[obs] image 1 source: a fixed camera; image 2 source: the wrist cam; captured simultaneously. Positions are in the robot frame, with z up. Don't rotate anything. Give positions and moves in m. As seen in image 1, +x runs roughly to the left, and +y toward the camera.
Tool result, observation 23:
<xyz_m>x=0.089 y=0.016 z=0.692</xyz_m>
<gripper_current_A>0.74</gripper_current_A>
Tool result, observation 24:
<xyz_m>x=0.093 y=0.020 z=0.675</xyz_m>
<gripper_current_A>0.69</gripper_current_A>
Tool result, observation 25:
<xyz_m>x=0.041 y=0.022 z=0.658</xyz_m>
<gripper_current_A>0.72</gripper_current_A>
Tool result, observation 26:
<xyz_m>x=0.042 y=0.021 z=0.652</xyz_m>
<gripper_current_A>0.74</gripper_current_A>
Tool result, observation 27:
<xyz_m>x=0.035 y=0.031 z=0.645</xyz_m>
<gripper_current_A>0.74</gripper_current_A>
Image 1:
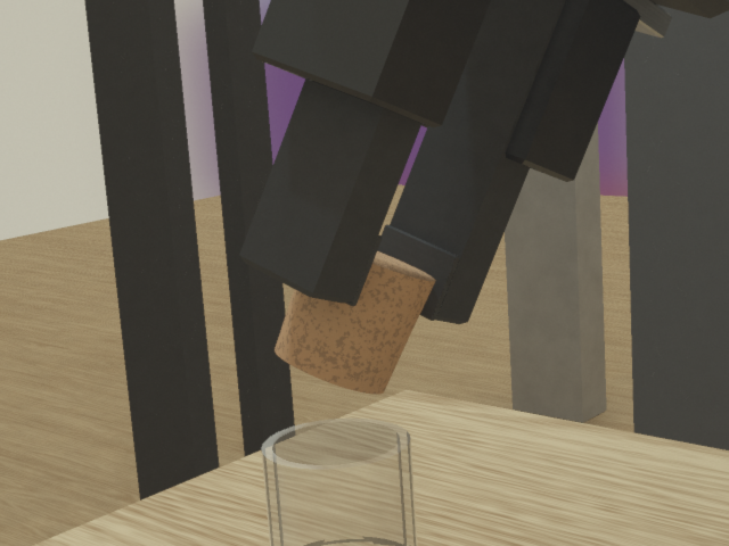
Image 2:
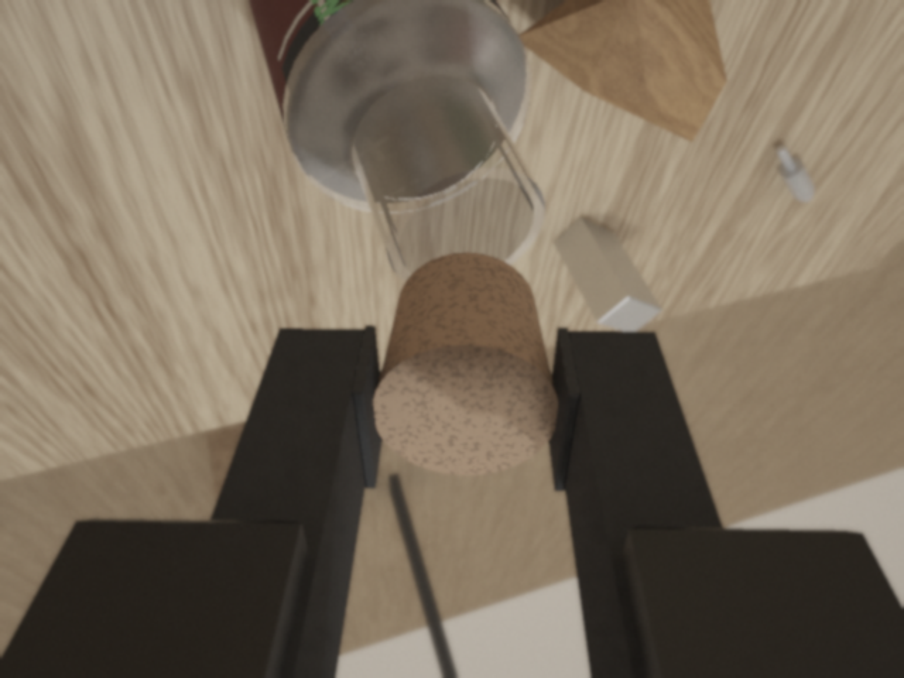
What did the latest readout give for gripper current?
0.74 A

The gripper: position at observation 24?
x=0.093 y=0.020 z=0.675
